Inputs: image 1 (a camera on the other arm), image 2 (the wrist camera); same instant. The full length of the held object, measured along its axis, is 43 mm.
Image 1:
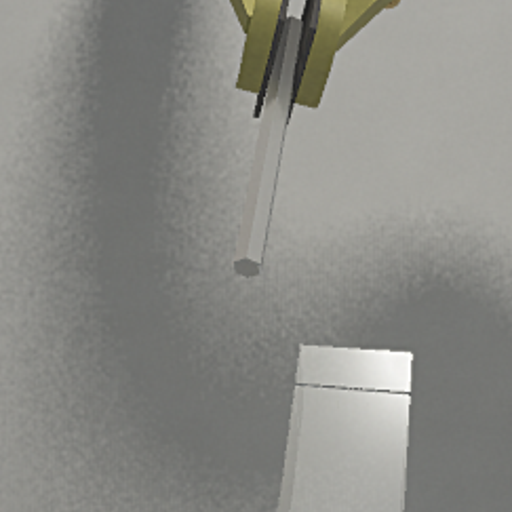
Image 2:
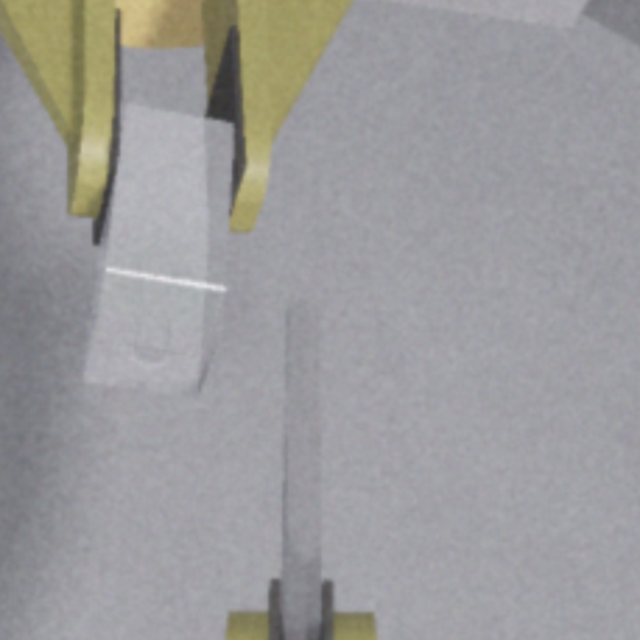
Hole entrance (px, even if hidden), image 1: [355, 380]
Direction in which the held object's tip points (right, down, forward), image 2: [0.01, -0.79, 0.61]

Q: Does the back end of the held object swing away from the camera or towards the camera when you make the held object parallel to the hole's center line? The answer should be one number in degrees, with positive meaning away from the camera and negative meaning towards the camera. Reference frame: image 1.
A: -1

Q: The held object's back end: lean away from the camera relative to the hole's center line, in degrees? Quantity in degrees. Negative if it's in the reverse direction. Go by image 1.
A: 1
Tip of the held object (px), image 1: [247, 269]
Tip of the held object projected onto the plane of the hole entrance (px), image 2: [303, 285]
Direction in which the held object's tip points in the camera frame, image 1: [-0.08, 0.77, -0.64]
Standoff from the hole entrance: 2.8 mm
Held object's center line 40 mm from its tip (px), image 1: [289, 38]
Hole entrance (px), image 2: [150, 356]
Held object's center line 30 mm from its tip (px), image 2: [300, 618]
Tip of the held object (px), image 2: [302, 308]
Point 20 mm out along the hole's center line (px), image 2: [133, 535]

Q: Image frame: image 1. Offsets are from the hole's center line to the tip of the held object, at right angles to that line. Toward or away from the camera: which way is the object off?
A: Toward the camera

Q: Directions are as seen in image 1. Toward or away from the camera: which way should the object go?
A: Away from the camera
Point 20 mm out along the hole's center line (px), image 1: [367, 249]
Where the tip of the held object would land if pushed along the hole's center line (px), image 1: [243, 289]

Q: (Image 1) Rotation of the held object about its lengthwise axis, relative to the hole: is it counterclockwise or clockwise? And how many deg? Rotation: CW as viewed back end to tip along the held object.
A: Can't tell exactly from this view: probably between 11° clockwise and 21° counterclockwise. A closer look or another angle would help.
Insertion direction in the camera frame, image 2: [0.02, -0.78, 0.63]

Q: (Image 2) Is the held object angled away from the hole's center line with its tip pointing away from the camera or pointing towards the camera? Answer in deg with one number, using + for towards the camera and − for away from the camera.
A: 1
